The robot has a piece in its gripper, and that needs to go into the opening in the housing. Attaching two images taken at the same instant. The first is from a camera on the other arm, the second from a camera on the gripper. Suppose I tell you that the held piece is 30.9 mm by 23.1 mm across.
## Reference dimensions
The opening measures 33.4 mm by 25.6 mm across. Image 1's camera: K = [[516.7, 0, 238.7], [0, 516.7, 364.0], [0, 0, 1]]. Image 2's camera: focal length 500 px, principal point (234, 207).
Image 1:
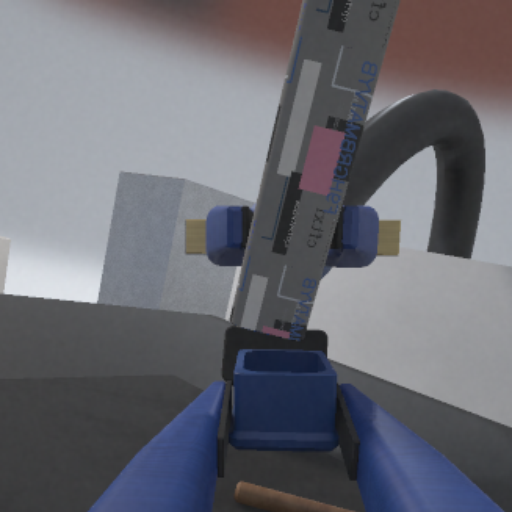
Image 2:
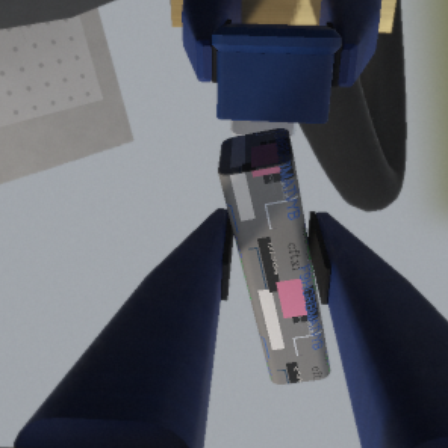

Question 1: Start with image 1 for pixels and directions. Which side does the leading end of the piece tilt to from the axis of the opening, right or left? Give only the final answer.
Left

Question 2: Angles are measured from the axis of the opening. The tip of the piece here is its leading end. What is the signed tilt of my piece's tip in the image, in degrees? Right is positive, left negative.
-13°

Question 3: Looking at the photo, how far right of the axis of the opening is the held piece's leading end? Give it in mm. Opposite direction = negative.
-5.1

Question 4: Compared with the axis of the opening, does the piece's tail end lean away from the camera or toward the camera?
Toward

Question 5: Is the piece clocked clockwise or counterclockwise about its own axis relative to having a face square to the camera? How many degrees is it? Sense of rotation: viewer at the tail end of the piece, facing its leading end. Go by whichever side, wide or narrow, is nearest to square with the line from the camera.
1° counterclockwise

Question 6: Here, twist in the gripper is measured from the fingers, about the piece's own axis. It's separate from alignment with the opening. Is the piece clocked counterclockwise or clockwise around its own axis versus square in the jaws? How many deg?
1° clockwise
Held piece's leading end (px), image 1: (268, 320)
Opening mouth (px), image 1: (283, 360)
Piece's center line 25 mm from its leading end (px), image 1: (288, 243)
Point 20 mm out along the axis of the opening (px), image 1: (284, 299)
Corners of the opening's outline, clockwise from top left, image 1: (245, 350), (316, 351), (329, 372), (242, 371)
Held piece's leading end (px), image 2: (254, 149)
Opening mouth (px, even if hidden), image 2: (273, 109)
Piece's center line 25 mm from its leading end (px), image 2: (269, 216)
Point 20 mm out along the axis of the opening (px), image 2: (269, 171)
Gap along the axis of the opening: 13.0 mm
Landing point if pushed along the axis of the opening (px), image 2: (256, 108)
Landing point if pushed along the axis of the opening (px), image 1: (267, 360)
